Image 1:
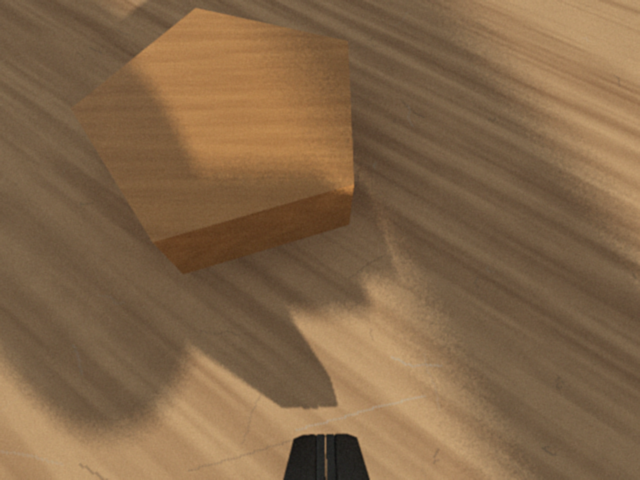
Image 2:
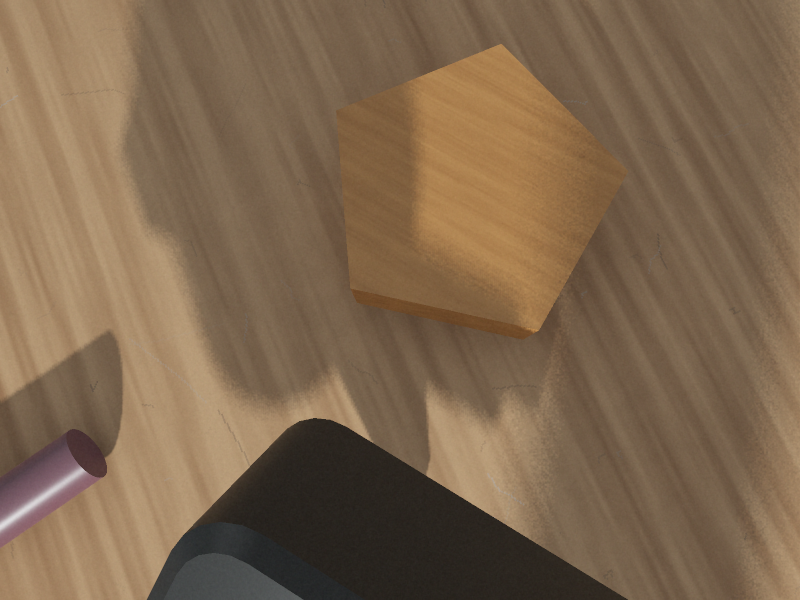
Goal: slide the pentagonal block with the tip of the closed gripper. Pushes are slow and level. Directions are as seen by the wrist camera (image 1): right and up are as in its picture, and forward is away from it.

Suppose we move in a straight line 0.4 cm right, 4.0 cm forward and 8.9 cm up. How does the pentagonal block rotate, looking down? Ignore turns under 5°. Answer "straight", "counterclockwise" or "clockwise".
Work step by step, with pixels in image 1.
The push goes from (325, 438) to (335, 112).
In image 1, it goes mostly up.
The center of mass is at (233, 133). Projected to the push's height, it's at (237, 145).
The push's line passes right of the center of mass.
Pushing up, right of the center of mass, turns it counterclockwise.
Answer: counterclockwise
